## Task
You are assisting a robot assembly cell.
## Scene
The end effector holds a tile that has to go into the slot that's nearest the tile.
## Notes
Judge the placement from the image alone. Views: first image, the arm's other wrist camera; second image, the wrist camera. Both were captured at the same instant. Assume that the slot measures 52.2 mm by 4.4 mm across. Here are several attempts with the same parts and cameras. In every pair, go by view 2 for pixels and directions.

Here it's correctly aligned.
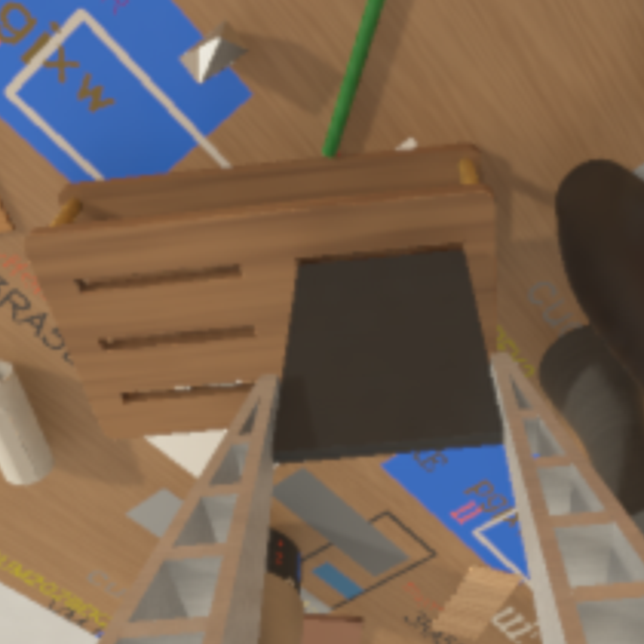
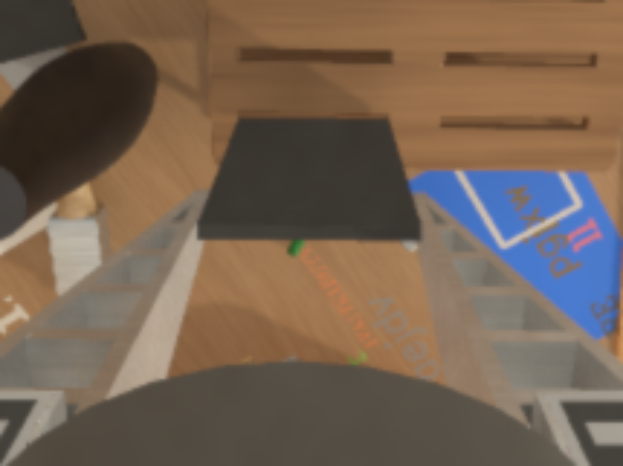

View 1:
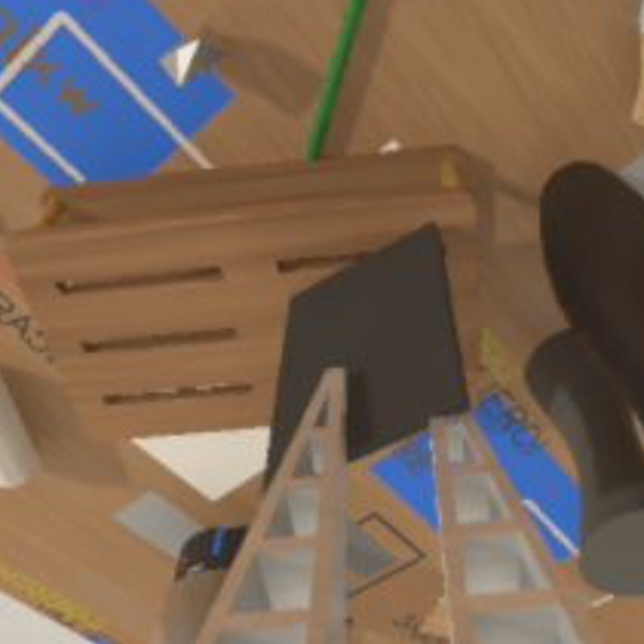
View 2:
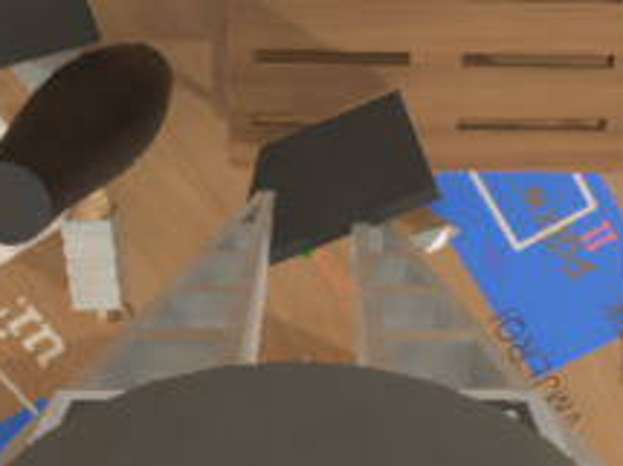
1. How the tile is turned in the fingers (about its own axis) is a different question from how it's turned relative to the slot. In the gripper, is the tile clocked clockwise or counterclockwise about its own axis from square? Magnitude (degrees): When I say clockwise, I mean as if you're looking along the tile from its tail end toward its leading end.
counterclockwise, 24.2°

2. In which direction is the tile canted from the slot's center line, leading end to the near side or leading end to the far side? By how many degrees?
0.0°

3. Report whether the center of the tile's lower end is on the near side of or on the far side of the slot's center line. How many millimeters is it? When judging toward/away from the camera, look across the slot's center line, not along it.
near side, 0.2 mm

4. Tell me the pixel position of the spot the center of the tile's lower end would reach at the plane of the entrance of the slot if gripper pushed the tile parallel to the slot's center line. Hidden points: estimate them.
(330, 121)

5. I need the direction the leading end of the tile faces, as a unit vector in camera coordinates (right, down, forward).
[-0.02, -0.31, 0.95]
